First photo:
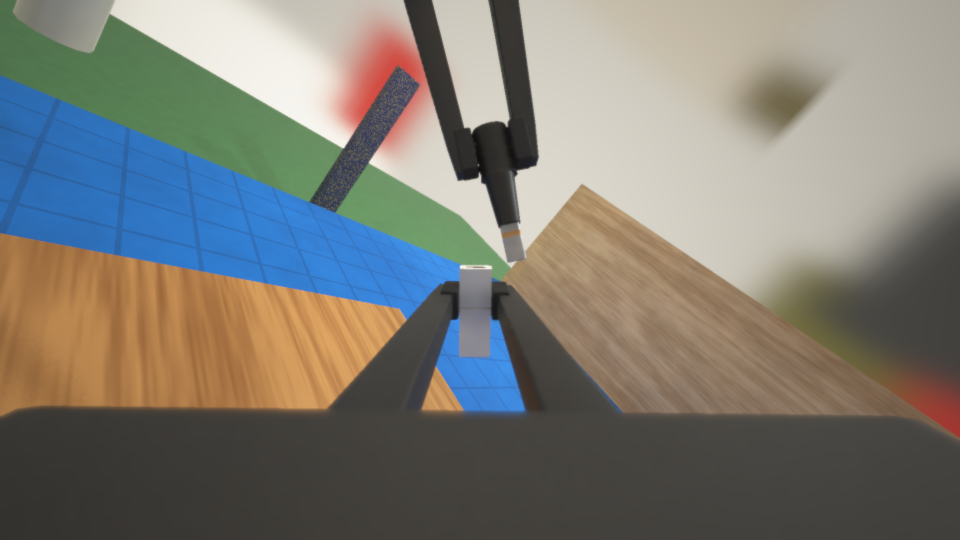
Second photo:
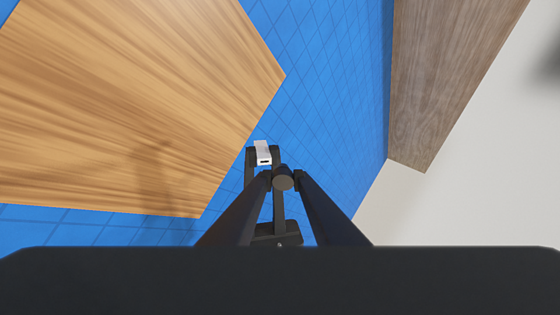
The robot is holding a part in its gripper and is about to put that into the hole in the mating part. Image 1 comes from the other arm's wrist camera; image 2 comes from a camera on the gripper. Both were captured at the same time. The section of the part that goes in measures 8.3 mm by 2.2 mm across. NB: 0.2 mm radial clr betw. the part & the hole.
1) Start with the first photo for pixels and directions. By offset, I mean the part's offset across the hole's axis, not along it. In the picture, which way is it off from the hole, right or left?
right
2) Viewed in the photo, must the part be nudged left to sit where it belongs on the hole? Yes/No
Yes
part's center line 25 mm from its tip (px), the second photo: (282, 170)
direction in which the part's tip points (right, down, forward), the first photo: [0.19, 0.97, -0.16]
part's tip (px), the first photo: (517, 260)
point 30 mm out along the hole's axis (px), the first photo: (477, 195)
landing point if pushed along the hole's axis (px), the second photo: (282, 162)
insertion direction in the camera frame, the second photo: [-0.20, -0.51, 0.84]
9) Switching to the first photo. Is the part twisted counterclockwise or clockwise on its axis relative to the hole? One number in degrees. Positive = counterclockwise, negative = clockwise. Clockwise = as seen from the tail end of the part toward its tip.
-7
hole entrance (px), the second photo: (264, 161)
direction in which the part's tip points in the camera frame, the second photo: [0.01, -0.17, 0.99]
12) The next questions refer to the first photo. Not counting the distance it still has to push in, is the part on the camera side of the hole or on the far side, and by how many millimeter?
On the camera side, 1.8 mm.
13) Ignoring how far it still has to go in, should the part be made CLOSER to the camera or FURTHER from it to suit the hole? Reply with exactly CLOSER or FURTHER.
FURTHER
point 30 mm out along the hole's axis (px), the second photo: (269, 180)
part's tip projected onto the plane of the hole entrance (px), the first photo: (516, 269)
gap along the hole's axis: 3.7 mm
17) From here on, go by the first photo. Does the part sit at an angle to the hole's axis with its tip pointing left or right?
right
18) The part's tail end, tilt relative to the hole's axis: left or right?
left
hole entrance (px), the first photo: (475, 267)
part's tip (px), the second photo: (282, 164)
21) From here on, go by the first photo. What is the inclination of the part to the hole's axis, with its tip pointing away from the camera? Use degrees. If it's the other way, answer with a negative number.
-21
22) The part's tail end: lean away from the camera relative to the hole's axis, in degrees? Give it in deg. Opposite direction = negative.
21
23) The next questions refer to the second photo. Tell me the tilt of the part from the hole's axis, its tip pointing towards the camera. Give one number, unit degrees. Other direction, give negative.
-24
